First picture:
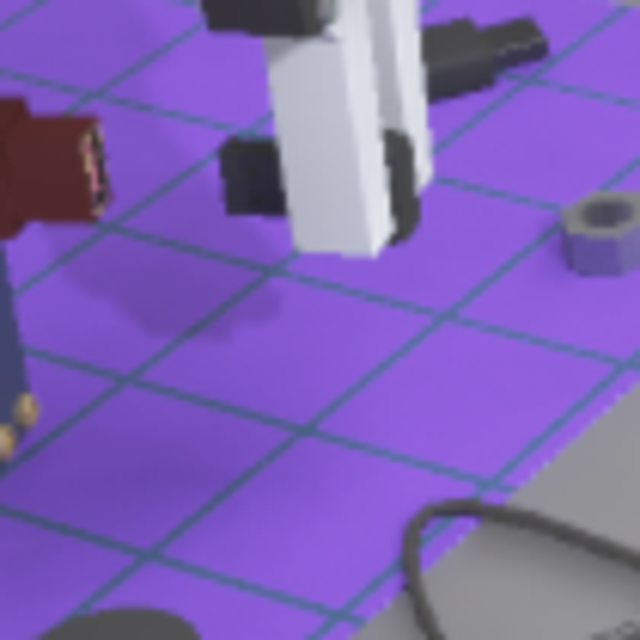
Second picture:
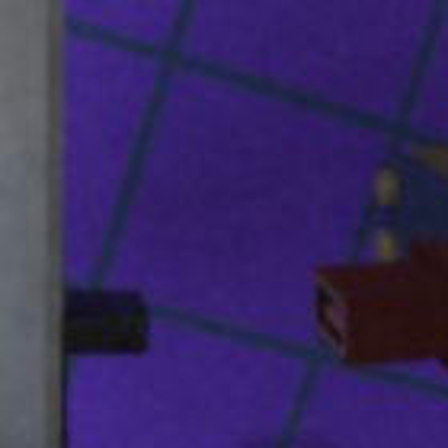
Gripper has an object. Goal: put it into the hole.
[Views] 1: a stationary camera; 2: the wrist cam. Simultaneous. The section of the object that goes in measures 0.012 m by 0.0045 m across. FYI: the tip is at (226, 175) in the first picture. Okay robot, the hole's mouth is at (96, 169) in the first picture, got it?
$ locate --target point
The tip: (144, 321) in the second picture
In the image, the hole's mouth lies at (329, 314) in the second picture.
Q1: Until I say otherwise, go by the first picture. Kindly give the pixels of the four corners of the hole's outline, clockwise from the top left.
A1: (96, 128), (108, 196), (96, 211), (84, 143)

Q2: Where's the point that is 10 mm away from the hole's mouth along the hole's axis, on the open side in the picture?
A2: (154, 171)

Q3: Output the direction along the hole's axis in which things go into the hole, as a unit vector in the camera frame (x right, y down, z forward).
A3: [-0.99, 0.00, 0.16]

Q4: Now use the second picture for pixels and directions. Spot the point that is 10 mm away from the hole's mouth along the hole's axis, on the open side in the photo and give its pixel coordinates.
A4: (248, 320)

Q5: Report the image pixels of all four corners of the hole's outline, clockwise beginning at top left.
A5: (317, 280), (344, 309), (343, 350), (316, 319)

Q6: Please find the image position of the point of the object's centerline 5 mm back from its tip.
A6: (101, 321)

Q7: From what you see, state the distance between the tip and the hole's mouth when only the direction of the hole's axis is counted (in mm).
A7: 22.5 mm

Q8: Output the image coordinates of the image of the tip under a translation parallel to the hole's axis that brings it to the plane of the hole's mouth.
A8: (330, 309)

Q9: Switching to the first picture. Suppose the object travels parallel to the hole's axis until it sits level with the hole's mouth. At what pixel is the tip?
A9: (94, 171)

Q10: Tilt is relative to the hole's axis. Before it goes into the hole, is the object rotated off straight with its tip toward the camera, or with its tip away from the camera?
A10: It's rotated with its tip away from the camera.

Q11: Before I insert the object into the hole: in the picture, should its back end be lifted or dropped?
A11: Lifted
